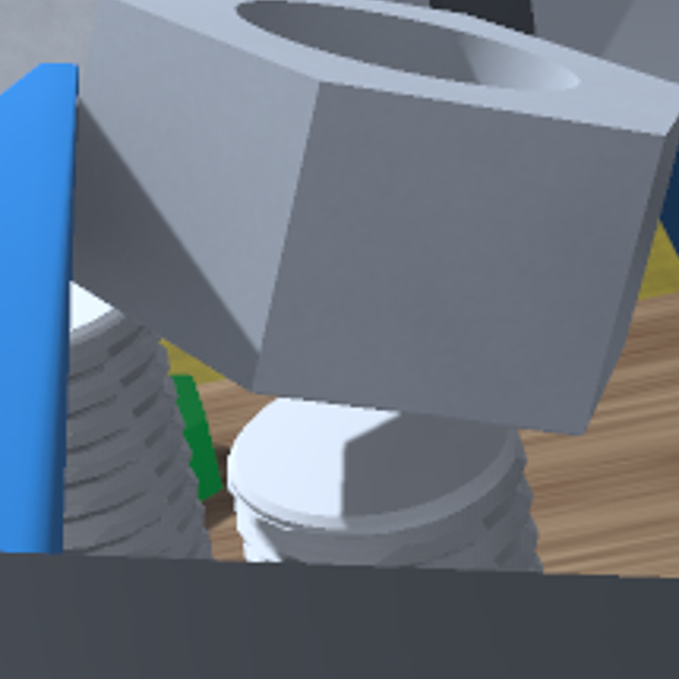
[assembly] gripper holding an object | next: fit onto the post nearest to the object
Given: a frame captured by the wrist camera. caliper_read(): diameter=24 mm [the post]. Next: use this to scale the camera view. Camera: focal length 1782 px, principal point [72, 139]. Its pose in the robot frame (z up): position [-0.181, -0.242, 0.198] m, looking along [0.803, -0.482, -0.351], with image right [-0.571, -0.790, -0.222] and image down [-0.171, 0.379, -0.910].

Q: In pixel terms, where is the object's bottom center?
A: [342, 310]
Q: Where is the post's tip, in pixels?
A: [369, 436]
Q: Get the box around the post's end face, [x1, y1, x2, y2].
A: [235, 366, 507, 516]
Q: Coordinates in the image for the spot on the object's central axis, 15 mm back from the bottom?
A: [388, 115]
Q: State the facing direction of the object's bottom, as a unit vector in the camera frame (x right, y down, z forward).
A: [-0.18, 0.95, 0.24]
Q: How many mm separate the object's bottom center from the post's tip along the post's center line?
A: 14.8 mm
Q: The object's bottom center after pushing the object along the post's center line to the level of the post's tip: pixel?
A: [375, 479]
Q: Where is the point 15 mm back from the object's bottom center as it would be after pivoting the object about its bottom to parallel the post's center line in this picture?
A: [307, 124]
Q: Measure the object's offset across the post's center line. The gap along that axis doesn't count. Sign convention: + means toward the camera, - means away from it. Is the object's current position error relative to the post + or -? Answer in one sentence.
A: The error is +.
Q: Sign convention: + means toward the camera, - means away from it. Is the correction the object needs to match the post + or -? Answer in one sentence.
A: The correction is -.
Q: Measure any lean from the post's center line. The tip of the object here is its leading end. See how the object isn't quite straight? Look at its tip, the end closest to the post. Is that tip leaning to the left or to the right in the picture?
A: Left
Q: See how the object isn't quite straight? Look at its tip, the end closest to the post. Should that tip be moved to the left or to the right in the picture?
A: Right
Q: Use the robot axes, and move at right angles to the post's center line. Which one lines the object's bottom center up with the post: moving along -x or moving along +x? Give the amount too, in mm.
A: 4.7 mm +x
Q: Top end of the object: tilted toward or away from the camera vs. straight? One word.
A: away
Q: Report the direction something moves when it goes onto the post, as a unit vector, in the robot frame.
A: [0.00, 0.00, -1.00]
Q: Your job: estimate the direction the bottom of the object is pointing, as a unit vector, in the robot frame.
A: [0.13, 0.39, -0.91]
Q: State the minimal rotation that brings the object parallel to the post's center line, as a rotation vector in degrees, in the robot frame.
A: [-23, 8, 0]
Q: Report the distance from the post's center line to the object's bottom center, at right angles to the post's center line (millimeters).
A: 6.3
